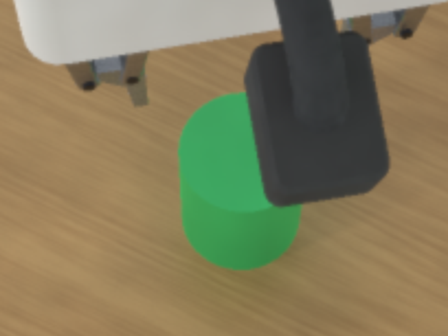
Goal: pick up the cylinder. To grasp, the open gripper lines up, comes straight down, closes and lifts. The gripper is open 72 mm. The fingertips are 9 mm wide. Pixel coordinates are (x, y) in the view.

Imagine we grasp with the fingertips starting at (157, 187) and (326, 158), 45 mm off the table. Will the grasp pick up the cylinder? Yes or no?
Yes
